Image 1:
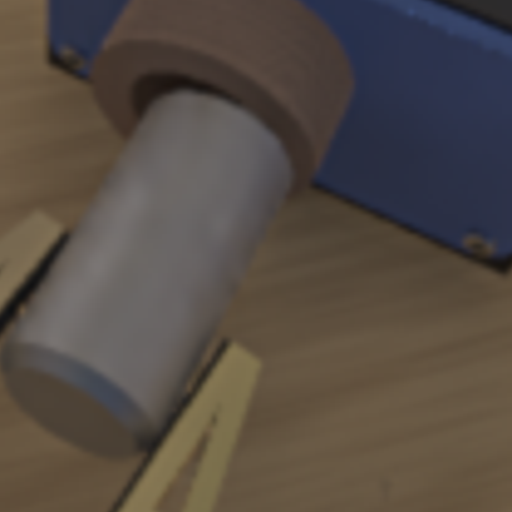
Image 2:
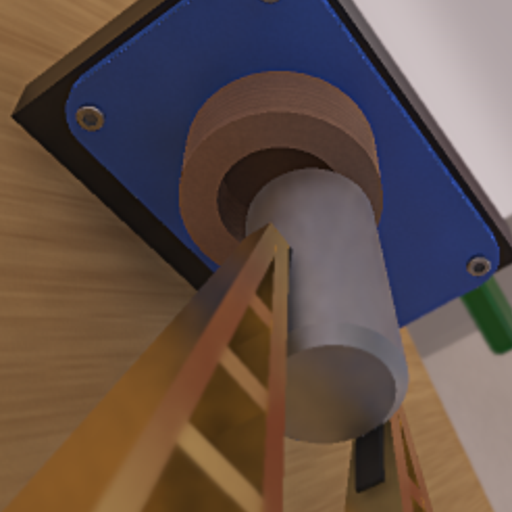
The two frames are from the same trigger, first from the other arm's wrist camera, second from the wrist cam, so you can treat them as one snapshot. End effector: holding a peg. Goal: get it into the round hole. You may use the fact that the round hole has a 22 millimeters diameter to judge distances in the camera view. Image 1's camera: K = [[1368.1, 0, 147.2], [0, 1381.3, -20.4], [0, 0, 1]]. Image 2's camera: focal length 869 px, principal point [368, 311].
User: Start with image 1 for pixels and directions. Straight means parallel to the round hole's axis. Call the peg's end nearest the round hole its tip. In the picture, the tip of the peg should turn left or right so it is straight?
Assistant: left
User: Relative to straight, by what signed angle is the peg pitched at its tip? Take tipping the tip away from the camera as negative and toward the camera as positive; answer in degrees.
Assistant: -3°
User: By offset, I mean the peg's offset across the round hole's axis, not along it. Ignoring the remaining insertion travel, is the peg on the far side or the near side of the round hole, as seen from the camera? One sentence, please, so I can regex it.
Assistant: It is on the near side.
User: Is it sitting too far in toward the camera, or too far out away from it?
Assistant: Too far in toward the camera
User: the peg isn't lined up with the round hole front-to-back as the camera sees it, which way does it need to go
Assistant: back, away from the camera
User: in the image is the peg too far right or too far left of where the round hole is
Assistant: too far right
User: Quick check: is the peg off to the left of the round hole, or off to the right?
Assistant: It's off to the right.
